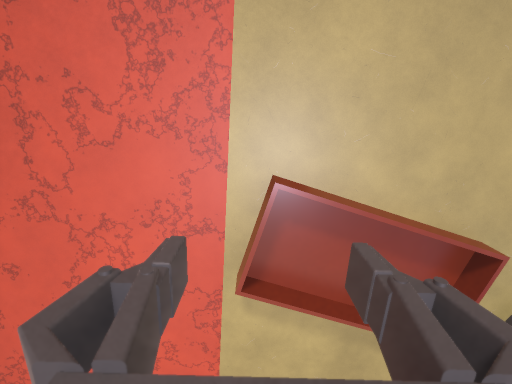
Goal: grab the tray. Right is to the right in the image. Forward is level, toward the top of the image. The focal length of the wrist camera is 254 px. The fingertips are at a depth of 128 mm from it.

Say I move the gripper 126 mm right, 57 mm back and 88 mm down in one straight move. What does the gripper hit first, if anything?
Nothing

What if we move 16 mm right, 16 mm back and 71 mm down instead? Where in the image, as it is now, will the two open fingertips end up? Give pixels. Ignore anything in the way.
(232, 229) and (334, 233)

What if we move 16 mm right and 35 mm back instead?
(222, 317) and (371, 322)

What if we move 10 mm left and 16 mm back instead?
(171, 287) and (326, 292)

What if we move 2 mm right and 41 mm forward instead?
(185, 180) and (361, 187)

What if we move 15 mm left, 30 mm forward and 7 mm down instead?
(156, 198) and (318, 205)

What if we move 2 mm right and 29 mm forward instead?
(186, 205) and (357, 212)

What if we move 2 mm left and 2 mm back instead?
(184, 263) and (343, 268)

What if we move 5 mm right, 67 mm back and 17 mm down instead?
(210, 337) and (336, 341)
